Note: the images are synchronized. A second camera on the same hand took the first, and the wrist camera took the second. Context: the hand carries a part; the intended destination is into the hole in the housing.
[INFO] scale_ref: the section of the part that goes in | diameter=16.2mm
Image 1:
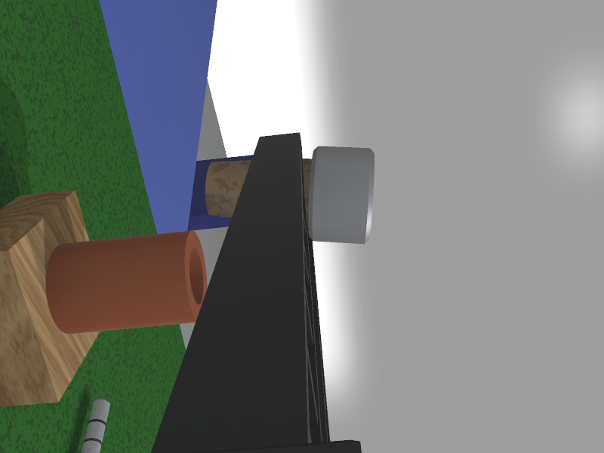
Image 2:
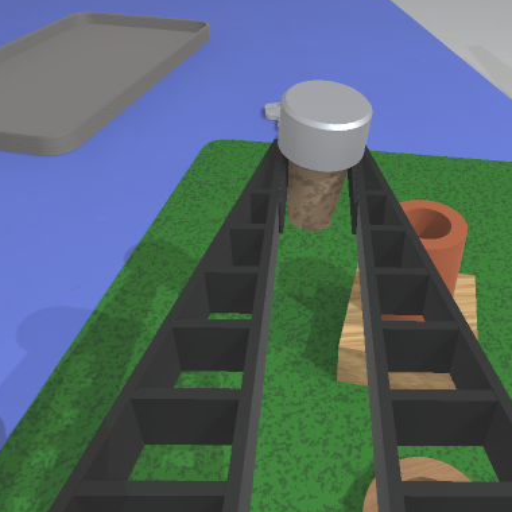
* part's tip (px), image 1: (211, 188)
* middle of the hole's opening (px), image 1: (196, 275)
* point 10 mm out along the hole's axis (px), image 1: (229, 272)
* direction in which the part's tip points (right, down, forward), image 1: [-0.99, -0.06, 0.08]
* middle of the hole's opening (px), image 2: (425, 223)
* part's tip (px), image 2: (310, 215)
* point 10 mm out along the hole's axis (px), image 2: (429, 198)
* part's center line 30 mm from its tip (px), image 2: (323, 129)
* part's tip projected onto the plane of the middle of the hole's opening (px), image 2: (310, 251)
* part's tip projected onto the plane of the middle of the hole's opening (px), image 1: (155, 194)

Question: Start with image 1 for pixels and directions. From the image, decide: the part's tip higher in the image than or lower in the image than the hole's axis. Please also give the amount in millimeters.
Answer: higher, 22.9 mm

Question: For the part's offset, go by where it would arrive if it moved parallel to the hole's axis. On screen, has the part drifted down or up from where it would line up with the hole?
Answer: Up

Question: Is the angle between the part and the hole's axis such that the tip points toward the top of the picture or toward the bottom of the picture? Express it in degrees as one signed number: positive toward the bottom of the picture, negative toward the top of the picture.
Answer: -9

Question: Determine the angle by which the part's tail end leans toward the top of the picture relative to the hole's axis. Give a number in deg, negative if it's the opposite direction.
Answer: -9

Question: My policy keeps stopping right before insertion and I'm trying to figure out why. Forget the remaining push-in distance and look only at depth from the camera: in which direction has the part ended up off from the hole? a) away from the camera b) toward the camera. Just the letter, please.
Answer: b

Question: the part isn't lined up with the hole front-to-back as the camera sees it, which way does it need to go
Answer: back, away from the camera

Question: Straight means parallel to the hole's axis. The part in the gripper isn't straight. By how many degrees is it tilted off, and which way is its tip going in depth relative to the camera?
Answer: 2°, tip away from the camera

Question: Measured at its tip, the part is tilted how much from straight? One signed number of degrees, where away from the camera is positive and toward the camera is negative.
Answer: +2°

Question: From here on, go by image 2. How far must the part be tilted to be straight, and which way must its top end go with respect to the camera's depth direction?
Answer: 5 degrees, top end away from the camera

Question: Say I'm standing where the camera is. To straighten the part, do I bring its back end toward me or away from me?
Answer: Away

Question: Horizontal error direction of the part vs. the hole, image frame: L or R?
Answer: L
